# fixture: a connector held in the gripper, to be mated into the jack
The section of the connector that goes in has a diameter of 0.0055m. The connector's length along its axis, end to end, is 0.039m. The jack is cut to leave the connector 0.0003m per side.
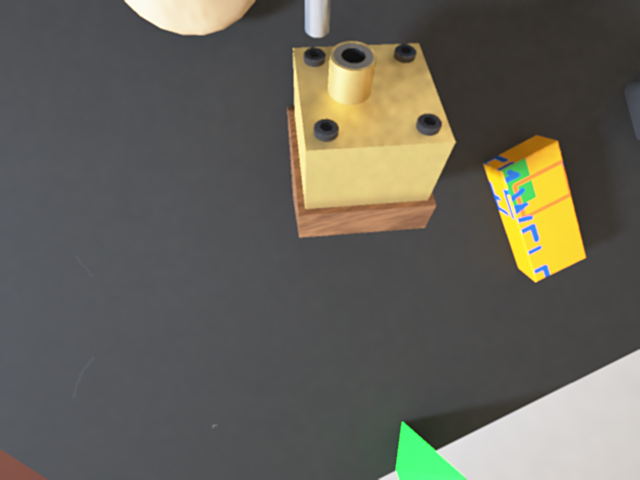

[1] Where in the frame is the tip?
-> (317, 32)

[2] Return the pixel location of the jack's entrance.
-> (353, 55)

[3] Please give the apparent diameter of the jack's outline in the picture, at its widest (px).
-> 25

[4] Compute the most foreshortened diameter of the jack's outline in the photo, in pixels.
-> 16

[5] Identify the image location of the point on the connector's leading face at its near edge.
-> (316, 38)

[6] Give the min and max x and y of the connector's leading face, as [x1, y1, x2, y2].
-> [308, 27, 325, 38]

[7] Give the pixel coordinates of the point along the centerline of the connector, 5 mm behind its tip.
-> (317, 11)

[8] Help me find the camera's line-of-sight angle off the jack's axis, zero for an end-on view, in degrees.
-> 55

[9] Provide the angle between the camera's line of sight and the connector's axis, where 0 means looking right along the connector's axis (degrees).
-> 55

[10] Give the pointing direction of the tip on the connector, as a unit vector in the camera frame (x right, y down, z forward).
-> [-0.03, 0.46, 0.89]

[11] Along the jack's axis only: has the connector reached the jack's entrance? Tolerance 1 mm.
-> No

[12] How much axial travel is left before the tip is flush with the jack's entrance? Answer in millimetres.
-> 5.2 mm

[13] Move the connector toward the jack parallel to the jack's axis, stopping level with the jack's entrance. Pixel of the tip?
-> (316, 53)

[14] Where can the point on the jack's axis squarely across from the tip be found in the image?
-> (355, 35)

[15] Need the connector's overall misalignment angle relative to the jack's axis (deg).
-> 2
